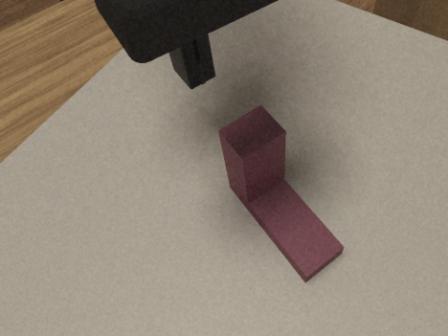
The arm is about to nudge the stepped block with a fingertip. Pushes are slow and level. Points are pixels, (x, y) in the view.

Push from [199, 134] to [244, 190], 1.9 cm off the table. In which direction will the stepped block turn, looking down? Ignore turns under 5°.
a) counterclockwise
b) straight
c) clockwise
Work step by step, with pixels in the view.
In the view, it goes mostly down.
The center of mass is at [268, 184].
The push's line passes left of the center of mass.
Pushing down, left of the center of mass, turns it counterclockwise.
Answer: a
